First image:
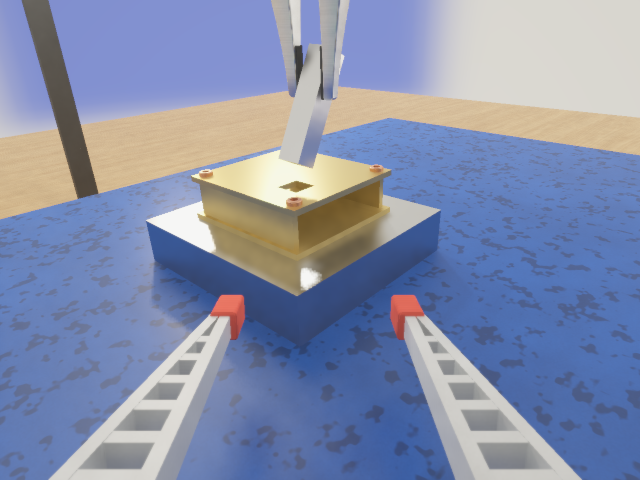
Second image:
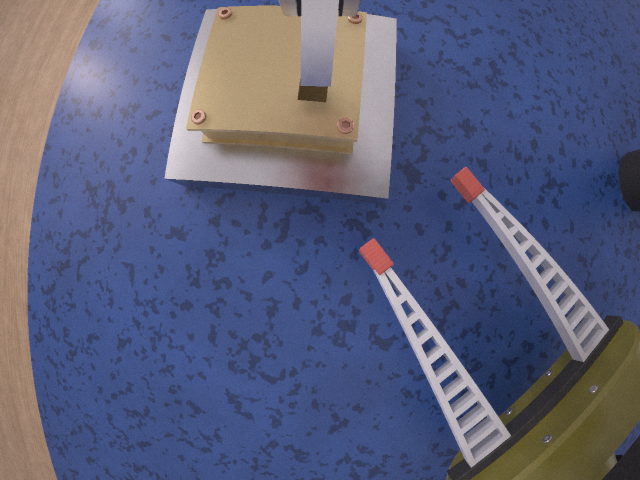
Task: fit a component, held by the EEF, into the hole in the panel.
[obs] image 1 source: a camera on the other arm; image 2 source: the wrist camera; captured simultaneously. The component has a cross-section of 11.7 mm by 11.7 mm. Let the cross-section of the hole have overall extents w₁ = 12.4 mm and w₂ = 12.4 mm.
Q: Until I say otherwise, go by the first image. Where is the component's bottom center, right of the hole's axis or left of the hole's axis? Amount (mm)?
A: 0 mm

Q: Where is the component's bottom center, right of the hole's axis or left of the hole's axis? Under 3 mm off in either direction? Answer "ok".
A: ok

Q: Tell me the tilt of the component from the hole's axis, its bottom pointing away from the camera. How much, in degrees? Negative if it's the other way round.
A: -19

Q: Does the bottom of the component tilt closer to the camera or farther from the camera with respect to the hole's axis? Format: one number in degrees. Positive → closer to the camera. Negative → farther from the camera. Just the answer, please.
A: 19

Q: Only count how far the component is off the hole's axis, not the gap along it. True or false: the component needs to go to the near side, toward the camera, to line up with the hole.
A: False

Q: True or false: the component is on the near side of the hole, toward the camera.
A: True

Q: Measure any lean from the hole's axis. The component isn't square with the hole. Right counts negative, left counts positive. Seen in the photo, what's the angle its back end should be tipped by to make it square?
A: 19°

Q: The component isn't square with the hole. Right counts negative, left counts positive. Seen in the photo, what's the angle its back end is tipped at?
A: -19°

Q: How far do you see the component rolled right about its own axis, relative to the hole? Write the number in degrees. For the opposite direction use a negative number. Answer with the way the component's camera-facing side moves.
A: 6
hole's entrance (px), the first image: [296, 186]
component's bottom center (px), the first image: [295, 163]
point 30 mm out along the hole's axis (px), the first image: [292, 121]
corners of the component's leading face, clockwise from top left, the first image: [278, 158], [298, 163], [312, 168], [293, 163]
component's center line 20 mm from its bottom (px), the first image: [307, 120]
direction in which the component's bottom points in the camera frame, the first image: [-0.27, 0.96, 0.11]
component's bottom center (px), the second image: [315, 77]
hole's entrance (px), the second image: [313, 88]
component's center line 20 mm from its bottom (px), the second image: [317, 34]
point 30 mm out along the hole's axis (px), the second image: [311, 51]
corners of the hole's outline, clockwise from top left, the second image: [300, 75], [328, 77], [326, 102], [297, 100]
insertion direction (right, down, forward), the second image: [0.00, 0.00, 1.00]
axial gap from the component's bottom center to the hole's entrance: 11 mm
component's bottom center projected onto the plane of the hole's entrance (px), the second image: [315, 90]
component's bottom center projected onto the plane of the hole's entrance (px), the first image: [296, 187]

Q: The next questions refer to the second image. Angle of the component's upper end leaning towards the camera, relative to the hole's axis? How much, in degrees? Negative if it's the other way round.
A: -26

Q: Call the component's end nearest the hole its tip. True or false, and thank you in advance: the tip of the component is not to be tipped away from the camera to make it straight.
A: False
